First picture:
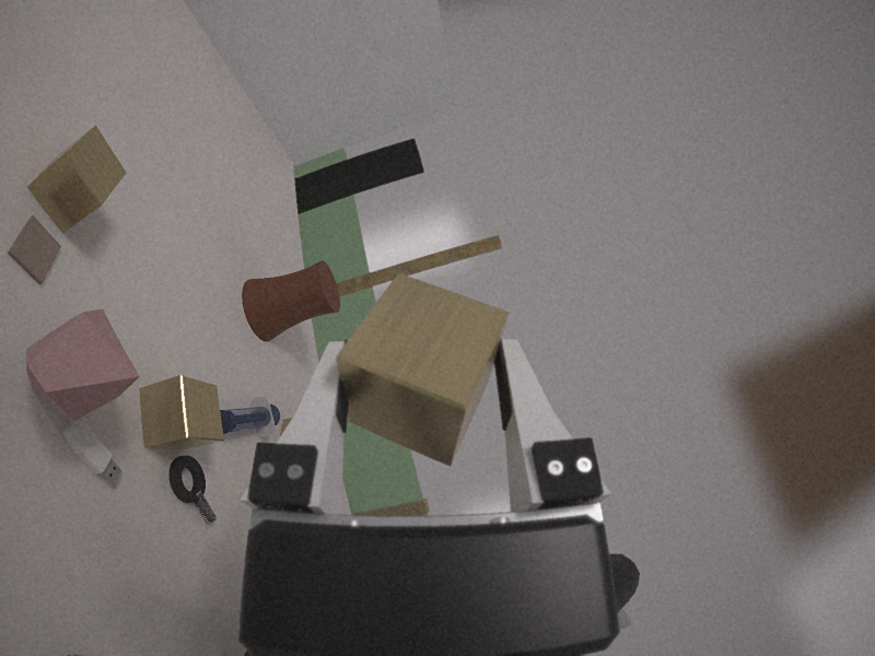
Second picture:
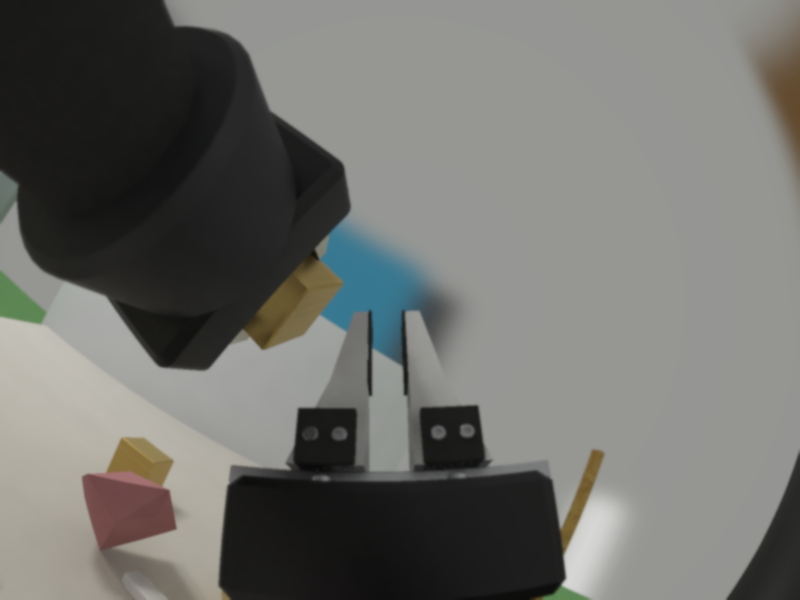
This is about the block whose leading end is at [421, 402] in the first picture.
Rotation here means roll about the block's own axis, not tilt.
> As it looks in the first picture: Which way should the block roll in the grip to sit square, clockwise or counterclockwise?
counterclockwise
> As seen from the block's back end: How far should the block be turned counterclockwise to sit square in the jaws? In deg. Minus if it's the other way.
25
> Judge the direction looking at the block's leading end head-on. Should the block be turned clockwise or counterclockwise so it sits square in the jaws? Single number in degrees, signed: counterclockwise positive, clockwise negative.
-25
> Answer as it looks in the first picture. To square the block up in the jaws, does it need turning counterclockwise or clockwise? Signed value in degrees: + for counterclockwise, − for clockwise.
25
